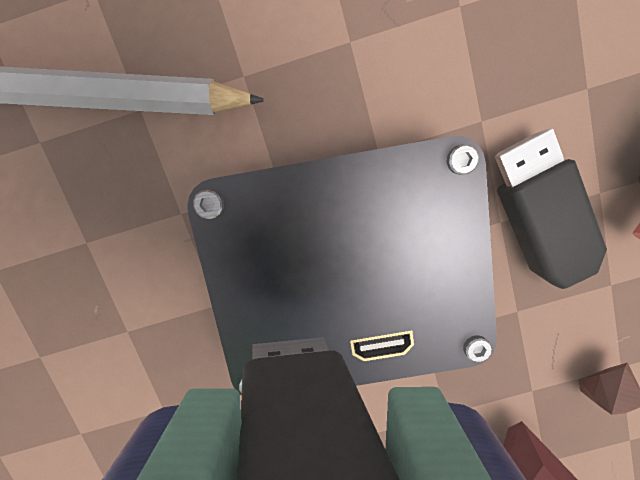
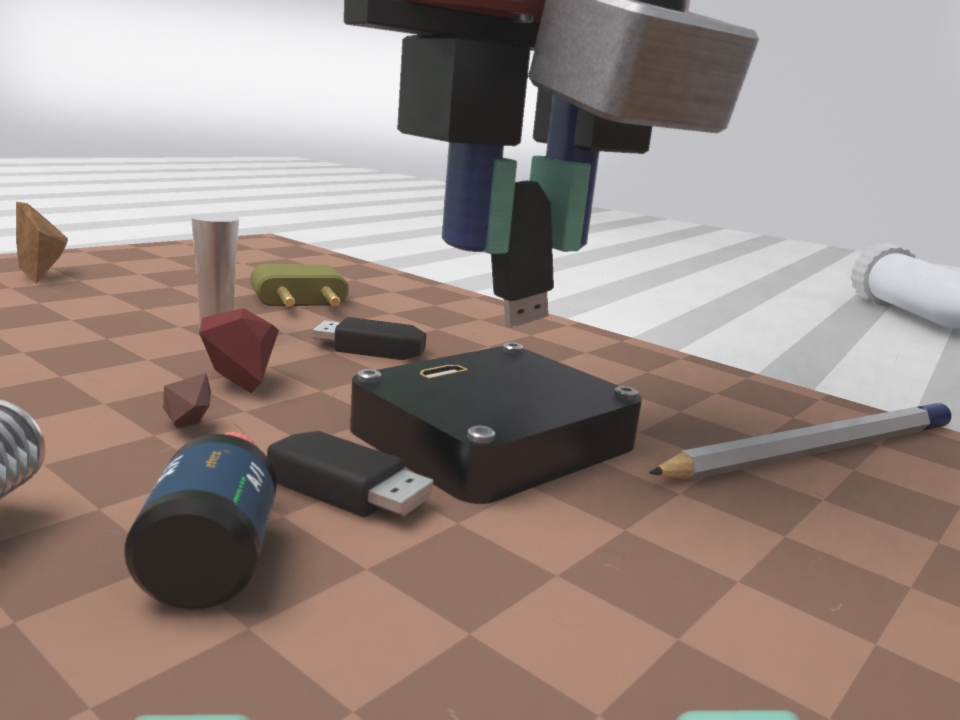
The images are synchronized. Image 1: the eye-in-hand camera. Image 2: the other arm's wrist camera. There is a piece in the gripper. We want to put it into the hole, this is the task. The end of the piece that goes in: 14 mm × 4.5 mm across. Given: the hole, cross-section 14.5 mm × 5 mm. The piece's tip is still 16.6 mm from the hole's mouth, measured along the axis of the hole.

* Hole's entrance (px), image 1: [382, 346]
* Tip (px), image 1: [288, 350]
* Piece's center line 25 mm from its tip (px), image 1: [309, 457]
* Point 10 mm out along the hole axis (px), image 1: [391, 370]
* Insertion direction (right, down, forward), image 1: [-0.02, -0.21, 0.98]
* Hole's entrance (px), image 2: [442, 370]
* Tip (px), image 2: [525, 320]
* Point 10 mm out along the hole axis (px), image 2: [444, 339]
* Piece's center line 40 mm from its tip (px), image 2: [518, 187]
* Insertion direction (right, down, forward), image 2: [-0.09, 0.95, 0.31]
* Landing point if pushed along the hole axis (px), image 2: [519, 372]
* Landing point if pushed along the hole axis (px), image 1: [293, 314]
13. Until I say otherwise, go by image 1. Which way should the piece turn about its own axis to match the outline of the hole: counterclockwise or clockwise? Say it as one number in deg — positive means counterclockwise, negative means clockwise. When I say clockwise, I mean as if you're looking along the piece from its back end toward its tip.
10
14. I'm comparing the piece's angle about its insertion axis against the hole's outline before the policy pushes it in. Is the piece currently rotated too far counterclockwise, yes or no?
No.
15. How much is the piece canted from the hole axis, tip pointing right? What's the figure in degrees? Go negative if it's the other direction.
-10
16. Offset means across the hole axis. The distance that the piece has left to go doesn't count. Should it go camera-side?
No.
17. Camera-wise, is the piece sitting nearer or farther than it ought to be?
nearer
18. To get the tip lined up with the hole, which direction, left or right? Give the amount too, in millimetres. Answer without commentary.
Right, 20.8 mm
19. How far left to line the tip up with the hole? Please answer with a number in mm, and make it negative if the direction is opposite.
-20.8
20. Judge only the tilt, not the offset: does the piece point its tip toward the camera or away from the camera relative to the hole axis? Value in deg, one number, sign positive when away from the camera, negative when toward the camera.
-3
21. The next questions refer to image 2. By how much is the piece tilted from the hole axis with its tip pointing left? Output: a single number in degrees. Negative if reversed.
-9
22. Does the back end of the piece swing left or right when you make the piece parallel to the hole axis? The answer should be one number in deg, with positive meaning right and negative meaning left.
9
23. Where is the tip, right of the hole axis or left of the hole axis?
Right
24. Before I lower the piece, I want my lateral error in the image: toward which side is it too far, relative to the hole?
The right.
